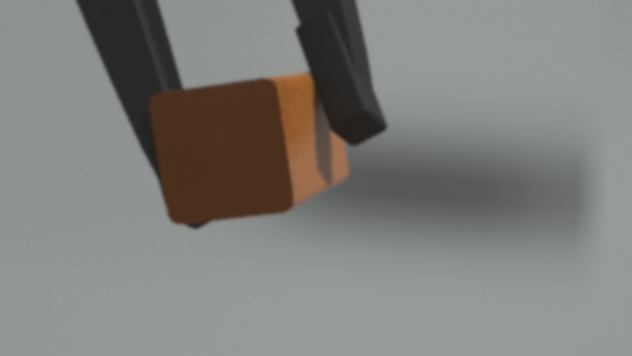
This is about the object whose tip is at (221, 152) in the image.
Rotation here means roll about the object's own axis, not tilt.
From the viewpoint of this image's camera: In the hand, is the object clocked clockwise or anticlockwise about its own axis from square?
clockwise
